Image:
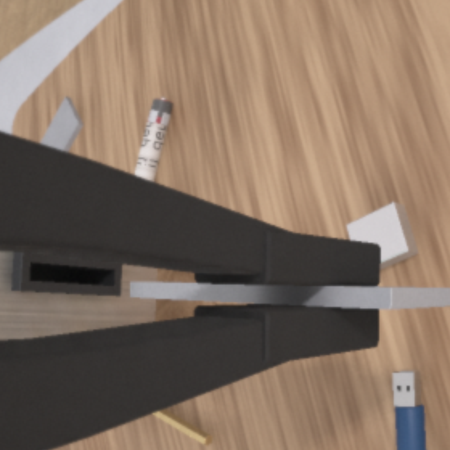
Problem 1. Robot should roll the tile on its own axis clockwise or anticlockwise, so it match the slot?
clockwise
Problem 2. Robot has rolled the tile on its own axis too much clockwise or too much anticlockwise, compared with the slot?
anticlockwise
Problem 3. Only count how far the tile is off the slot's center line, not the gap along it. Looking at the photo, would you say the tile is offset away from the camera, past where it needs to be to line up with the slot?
Yes
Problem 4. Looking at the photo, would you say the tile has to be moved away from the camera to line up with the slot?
No
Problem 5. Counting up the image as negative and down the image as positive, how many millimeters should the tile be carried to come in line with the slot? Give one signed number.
-3.6 mm
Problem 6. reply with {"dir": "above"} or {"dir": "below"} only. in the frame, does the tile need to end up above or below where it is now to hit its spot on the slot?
{"dir": "above"}
